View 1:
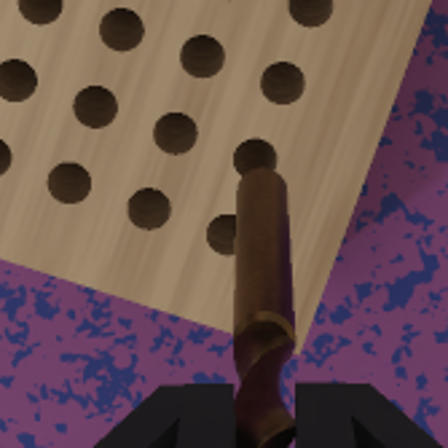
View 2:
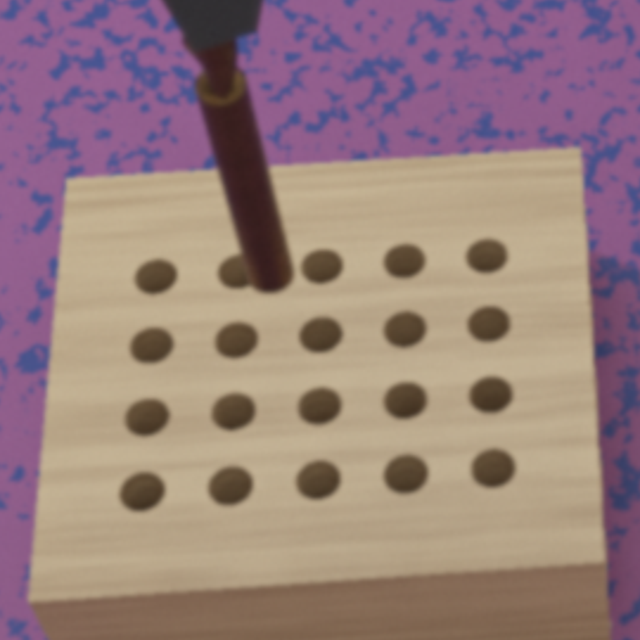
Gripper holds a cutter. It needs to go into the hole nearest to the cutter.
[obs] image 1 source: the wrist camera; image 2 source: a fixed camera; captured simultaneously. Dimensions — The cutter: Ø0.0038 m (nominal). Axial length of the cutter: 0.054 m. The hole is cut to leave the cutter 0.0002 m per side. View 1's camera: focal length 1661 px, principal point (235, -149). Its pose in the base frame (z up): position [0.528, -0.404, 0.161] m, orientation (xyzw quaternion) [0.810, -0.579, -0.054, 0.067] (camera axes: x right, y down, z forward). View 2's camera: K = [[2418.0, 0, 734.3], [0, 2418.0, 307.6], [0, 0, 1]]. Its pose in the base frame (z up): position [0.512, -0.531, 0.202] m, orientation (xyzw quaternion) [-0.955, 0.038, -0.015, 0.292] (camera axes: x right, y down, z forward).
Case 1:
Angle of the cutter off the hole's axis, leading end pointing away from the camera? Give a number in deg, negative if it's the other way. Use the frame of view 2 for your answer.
0
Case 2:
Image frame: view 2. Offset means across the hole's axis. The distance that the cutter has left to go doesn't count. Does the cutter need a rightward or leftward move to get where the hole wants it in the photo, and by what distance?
Leftward, 0.6 mm
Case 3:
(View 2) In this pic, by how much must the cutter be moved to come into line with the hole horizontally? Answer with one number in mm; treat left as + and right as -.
+0.6 mm
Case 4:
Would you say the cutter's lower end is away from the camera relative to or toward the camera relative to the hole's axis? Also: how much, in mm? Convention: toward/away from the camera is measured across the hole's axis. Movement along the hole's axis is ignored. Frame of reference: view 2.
away, 2.1 mm
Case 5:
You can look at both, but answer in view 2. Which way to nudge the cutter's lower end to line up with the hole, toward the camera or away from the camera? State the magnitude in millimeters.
toward, 2.1 mm
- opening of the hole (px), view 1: (282, 83)
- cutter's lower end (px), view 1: (262, 190)
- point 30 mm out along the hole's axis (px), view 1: (290, 210)
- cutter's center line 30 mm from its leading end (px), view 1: (265, 390)
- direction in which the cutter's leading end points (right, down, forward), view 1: [0.01, -0.17, 0.99]
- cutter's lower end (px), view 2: (272, 277)
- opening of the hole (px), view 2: (318, 479)
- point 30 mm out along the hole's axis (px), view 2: (266, 286)
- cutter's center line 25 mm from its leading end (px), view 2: (218, 74)
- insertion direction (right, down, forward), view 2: [-0.01, 0.56, 0.83]
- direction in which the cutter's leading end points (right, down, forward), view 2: [-0.01, 0.56, 0.83]
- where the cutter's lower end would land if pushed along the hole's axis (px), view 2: (320, 458)
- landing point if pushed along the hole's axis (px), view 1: (260, 74)
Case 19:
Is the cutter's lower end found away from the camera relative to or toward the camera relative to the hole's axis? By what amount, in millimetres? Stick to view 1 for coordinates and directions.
toward, 0.9 mm
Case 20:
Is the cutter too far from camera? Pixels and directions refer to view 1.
No
